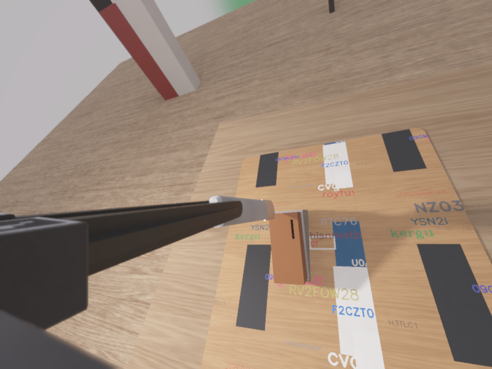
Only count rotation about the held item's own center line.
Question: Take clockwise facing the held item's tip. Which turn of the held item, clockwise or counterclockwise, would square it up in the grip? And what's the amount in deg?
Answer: Counterclockwise, 10°

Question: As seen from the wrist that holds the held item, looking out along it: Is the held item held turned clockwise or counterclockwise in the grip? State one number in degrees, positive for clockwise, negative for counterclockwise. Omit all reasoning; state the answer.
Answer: -10
